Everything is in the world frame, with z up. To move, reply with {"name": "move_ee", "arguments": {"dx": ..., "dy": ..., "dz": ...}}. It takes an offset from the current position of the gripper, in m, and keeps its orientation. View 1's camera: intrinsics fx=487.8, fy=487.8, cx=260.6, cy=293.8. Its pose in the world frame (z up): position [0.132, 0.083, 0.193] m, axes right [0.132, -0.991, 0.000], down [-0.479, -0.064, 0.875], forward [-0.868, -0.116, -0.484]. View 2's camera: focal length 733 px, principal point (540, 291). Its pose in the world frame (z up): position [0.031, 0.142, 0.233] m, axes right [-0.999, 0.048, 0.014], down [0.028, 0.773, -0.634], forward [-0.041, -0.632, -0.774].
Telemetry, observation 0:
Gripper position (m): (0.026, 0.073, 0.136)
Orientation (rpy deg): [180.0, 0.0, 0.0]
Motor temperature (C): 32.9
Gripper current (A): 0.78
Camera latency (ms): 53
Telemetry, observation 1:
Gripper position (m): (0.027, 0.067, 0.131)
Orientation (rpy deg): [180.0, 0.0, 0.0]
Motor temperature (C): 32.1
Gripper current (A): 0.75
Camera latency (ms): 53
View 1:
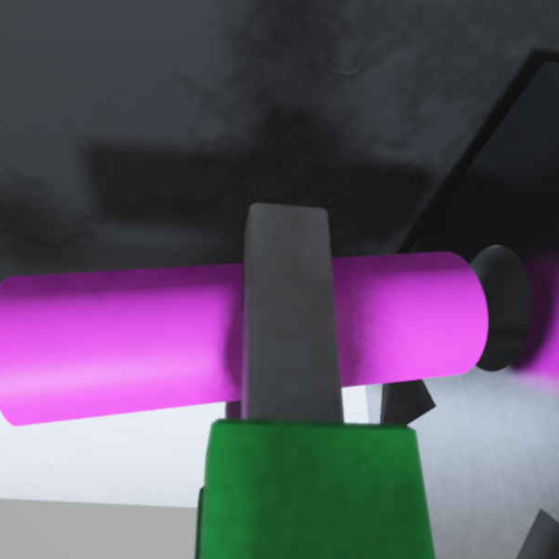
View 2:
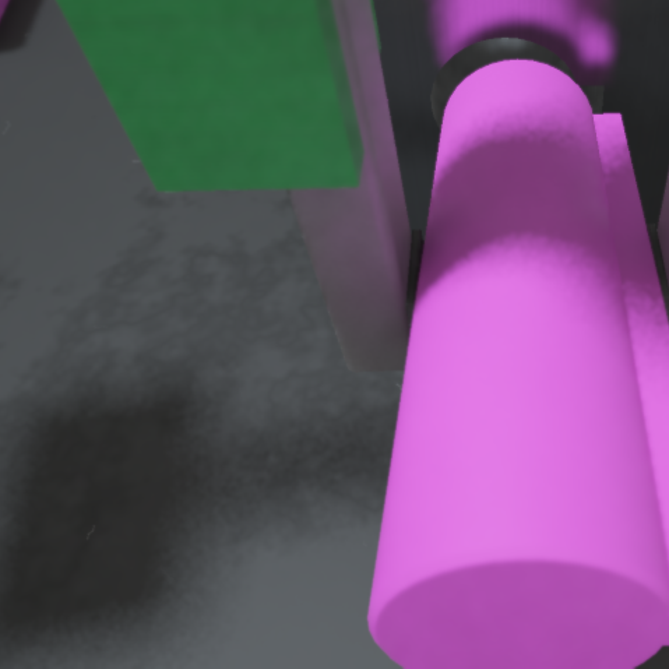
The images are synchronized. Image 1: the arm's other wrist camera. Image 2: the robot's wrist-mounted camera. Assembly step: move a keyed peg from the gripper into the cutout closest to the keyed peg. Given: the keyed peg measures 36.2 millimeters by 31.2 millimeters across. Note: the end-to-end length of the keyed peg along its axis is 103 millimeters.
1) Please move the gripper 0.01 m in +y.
{"name": "move_ee", "arguments": {"dx": 0.000, "dy": 0.010, "dz": 0.000}}

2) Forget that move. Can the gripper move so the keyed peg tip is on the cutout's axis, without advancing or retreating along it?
{"name": "move_ee", "arguments": {"dx": 0.003, "dy": 0.000, "dz": -0.001}}

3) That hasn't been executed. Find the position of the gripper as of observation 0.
(0.026, 0.073, 0.136)
